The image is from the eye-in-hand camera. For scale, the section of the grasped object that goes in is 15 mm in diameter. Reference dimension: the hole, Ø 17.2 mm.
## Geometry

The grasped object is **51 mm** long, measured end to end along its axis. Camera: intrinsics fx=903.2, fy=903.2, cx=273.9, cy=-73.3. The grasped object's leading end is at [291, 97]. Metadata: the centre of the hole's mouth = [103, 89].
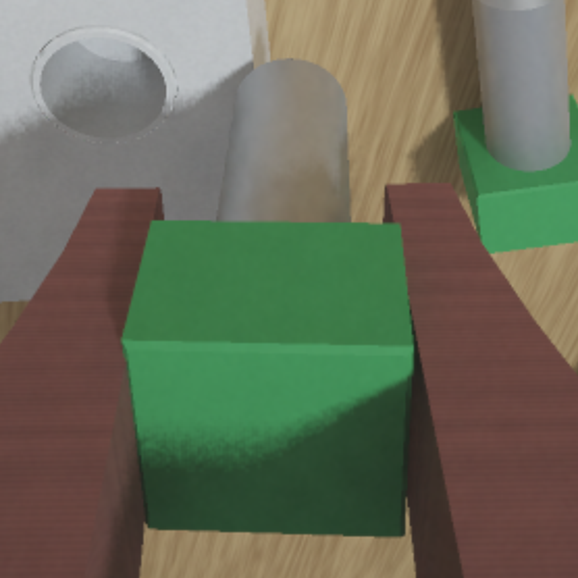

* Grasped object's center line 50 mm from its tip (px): [271, 435]
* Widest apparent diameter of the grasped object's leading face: 81 px
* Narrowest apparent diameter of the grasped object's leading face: 67 px
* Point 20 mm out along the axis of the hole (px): [75, 197]
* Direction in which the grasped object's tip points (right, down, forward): [0.05, -0.41, 0.91]
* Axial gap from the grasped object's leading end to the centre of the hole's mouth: 0.7 mm
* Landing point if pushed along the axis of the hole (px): [291, 94]

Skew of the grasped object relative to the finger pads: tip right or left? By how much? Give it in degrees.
Right, 3 degrees

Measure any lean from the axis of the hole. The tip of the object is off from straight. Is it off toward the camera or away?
away

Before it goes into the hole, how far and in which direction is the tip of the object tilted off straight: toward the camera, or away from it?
4° away from the camera
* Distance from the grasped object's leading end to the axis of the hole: 25.6 mm
